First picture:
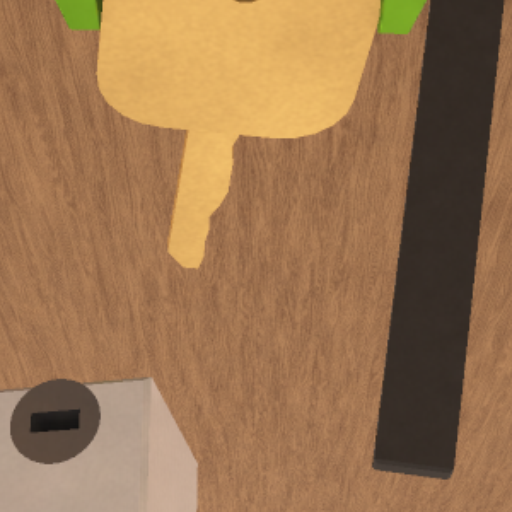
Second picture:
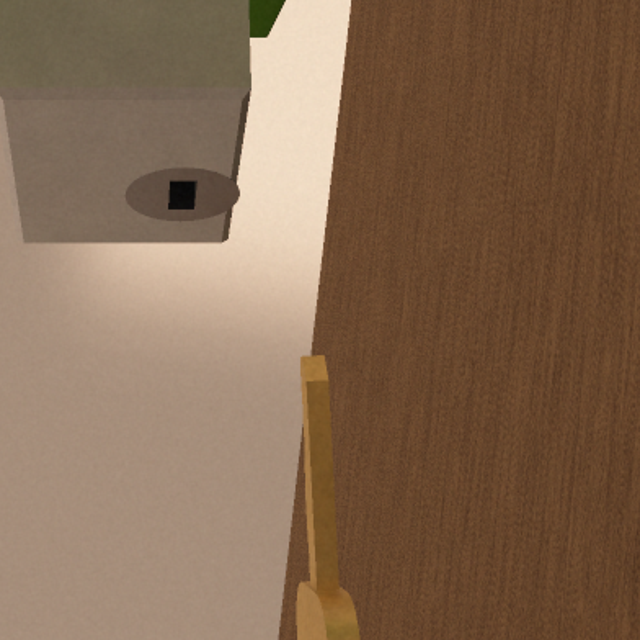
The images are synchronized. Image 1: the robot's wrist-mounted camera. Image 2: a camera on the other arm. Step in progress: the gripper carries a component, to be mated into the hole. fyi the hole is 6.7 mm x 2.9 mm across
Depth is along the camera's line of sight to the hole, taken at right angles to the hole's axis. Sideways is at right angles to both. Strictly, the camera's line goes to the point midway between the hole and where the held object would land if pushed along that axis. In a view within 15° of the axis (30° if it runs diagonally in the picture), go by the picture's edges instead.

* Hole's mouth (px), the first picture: (55, 421)
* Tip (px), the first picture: (190, 259)
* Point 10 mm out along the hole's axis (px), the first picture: (31, 386)
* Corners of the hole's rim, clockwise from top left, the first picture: (31, 413), (80, 409), (79, 429), (30, 433)
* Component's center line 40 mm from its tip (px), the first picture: (232, 42)
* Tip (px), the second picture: (312, 356)
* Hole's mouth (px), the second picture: (182, 195)
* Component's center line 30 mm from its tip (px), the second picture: (325, 608)
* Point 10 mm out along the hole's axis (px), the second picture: (183, 280)
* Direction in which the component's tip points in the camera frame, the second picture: [-0.05, -1.00, -0.01]
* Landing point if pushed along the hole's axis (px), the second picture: (308, 273)
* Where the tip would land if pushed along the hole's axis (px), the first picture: (208, 301)

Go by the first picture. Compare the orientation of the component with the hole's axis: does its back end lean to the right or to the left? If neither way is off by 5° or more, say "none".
Right

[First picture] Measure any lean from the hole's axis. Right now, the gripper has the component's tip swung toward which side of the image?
Left

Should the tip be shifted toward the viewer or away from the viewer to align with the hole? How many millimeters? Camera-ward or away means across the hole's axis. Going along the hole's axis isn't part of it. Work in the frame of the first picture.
Toward, 5.1 mm

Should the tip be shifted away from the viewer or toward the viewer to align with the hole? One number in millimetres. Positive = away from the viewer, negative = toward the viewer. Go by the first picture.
-5.1

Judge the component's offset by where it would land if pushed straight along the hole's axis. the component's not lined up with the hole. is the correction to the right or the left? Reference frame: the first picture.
to the left

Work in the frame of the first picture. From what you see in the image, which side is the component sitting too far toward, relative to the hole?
The right

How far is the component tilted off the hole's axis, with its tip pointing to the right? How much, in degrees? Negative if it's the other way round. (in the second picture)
-1.3

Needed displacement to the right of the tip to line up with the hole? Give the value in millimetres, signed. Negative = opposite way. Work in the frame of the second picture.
-14.1
